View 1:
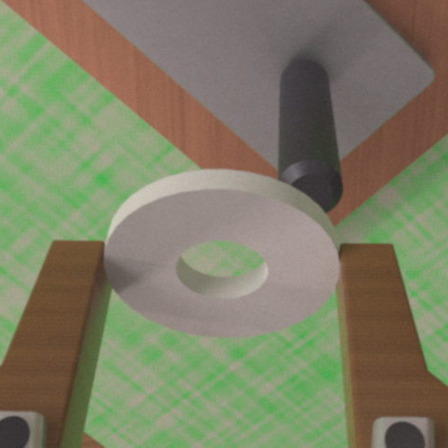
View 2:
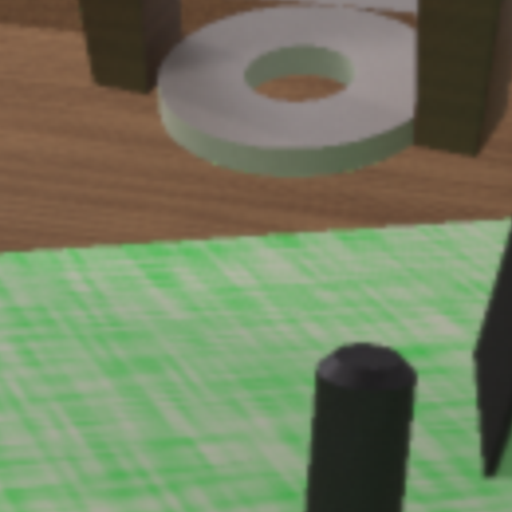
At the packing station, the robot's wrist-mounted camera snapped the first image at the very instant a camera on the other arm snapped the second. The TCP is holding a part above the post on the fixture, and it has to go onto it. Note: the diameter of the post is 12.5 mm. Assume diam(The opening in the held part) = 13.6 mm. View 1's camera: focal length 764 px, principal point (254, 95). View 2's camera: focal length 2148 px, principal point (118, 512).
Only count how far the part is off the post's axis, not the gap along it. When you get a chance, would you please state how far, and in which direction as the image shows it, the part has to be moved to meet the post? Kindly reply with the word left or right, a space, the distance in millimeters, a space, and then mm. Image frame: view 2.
right 10.9 mm
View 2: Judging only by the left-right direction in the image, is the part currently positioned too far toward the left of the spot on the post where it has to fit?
Yes
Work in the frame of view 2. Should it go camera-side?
Yes.
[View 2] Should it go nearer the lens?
Yes
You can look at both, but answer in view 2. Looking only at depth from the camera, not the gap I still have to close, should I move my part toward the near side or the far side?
Toward the near side.
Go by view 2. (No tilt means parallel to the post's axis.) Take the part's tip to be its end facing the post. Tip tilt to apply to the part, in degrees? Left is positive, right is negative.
+4°
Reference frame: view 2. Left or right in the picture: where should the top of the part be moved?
Right
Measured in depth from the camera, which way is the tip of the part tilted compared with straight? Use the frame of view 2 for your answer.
Away from the camera
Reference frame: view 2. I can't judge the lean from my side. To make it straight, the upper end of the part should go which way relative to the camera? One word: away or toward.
away
